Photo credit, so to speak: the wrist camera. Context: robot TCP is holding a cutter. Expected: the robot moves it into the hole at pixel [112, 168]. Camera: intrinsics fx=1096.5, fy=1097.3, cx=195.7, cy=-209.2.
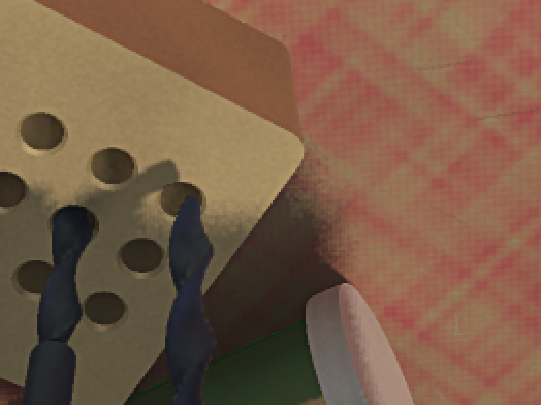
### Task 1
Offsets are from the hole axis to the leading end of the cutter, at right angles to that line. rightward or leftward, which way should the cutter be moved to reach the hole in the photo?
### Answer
leftward
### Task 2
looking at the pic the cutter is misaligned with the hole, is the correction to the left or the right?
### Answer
to the left
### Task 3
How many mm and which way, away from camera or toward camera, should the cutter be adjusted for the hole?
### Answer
0.9 mm away from the camera.
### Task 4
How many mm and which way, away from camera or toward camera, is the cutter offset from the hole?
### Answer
0.9 mm toward the camera.
